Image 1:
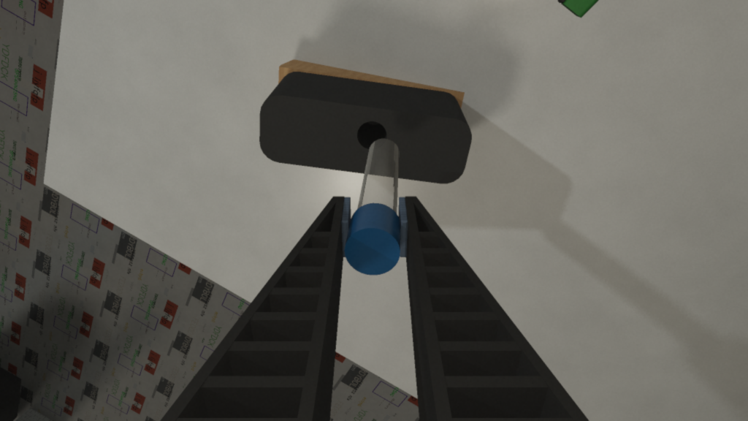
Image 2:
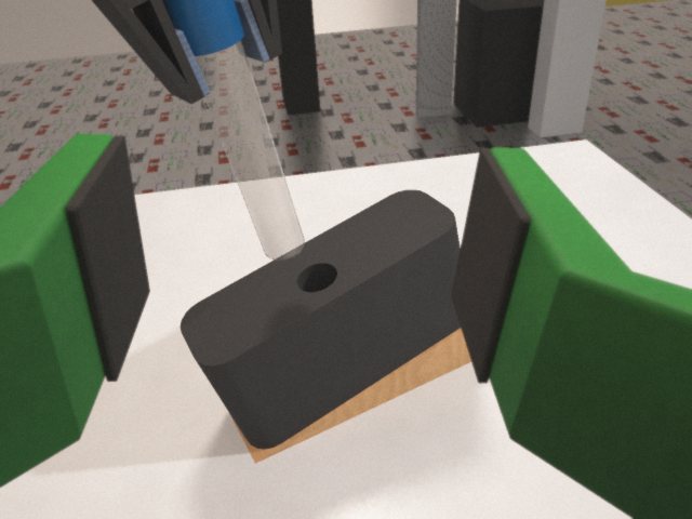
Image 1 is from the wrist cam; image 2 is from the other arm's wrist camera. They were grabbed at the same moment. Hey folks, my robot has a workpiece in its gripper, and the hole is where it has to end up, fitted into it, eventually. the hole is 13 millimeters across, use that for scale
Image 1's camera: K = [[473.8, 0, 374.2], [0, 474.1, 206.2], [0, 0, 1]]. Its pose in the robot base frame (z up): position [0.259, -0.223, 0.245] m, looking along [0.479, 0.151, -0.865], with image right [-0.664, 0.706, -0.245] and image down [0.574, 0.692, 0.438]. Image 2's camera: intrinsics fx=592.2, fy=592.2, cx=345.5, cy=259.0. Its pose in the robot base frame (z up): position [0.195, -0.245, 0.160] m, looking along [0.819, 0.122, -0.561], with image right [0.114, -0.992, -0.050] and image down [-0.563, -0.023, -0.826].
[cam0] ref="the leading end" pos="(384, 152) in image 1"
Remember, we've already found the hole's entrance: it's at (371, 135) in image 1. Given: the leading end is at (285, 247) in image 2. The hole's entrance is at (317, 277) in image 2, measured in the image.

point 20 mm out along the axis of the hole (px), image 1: (370, 153)
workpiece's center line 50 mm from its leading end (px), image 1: (377, 207)
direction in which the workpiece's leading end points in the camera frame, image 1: [0.06, -0.45, 0.89]
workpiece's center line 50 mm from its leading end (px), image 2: (229, 89)
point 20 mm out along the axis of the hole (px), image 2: (298, 227)
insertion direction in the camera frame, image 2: [0.24, 0.74, 0.63]
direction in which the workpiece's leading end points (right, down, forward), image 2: [0.20, 0.74, 0.64]
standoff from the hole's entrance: 15.4 mm
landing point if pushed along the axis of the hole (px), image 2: (300, 285)
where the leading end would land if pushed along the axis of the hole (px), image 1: (384, 138)
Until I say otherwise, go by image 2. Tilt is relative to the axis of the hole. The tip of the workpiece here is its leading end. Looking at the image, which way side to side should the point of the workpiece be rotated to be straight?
Right
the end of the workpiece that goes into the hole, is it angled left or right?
left
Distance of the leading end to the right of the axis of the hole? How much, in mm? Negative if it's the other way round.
-5.6
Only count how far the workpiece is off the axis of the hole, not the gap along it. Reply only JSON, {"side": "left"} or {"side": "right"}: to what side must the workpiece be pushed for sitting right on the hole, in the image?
{"side": "right"}
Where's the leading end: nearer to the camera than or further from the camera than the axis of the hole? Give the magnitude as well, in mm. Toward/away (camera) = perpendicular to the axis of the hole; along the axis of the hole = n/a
nearer, 0.5 mm
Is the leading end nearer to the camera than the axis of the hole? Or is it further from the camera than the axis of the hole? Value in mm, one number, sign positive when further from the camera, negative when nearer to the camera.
-0.5
